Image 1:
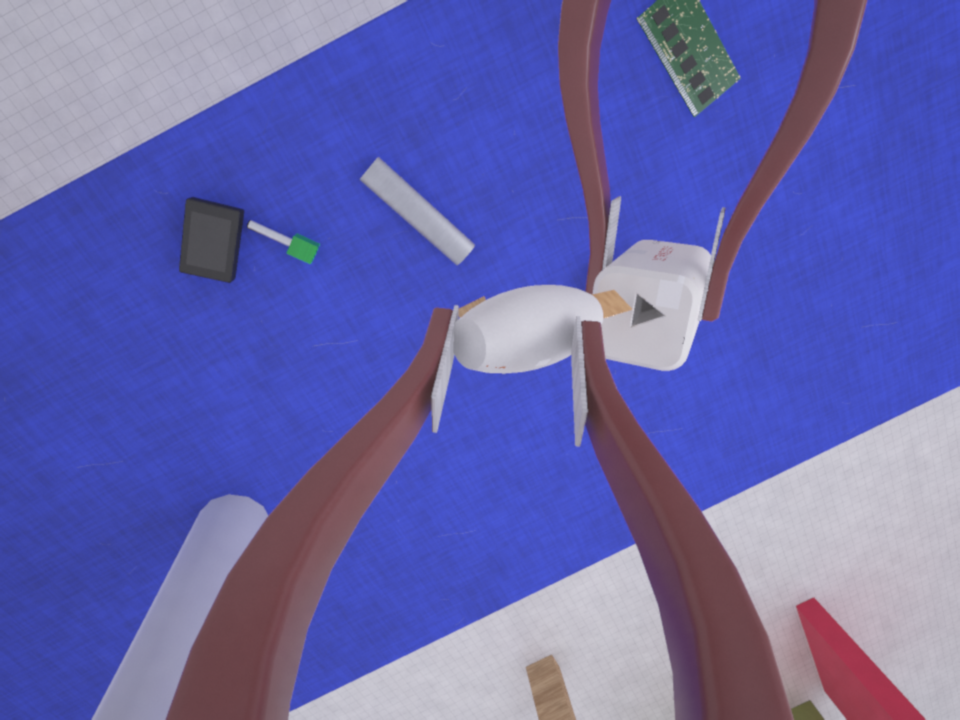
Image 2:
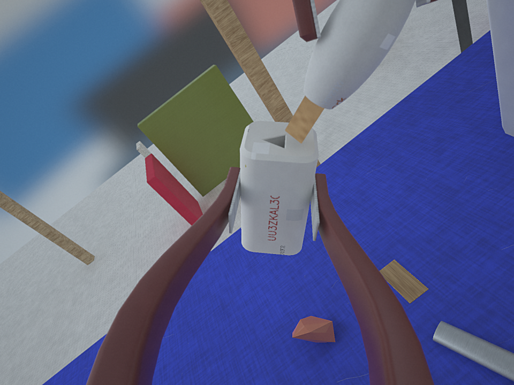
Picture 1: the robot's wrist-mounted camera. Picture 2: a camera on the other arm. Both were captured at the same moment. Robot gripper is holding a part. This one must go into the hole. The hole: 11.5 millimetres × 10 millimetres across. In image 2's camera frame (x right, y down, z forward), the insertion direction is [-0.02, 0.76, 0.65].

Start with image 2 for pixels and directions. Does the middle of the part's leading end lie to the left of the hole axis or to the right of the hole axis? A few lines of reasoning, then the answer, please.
Tip at (295, 135), hole at (277, 140)
Gap along the axis ≈ 4.1 mm
Pushed straight in, it lands at (294, 144)
Its miss has a component of 17.3 px to the right
Scale that way ≈ 2.28 px/mm
Offset = 17.3 / 2.28 = 7.6 mm
Answer: Right

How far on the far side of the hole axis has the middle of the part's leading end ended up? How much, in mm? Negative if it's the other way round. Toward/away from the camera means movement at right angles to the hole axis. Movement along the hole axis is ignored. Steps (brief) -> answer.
Image 2: tip at (295, 135), hole at (277, 140)
Image 1: tip at (619, 305), hole at (643, 312)
Let g be the gap along the axis, d the offset away from image 2's camera, and s the offset to the right in image 2
s ≈ 7.6 mm
In image 2 it looks 2.5 mm out along the axis: 0.86 g + 0.51 d - 0.02 s = 2.5
In image 1 it looks 2.2 mm out along the axis: 0.3 g + 0.89 d + 0.35 s = 2.2
Solving: g = 4.2 mm, d = -1.9 mm
Answer: -1.9

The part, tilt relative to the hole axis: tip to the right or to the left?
Left
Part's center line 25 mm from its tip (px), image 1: (570, 317)
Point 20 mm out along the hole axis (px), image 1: (632, 329)
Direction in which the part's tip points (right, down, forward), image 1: [0.74, -0.21, 0.64]
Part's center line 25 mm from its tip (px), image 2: (327, 84)
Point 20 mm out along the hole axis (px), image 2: (280, 97)
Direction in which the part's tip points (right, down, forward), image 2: [-0.41, 0.67, 0.62]
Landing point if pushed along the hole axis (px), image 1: (621, 302)

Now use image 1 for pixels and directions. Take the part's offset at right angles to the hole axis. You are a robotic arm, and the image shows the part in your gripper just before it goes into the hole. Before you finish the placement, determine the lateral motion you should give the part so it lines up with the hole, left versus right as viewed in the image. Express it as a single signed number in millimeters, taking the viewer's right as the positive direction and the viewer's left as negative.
+7.4 mm

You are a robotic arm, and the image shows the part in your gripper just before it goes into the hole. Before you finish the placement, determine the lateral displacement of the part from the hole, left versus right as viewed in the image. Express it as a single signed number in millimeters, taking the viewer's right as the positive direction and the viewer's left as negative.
-7.4 mm
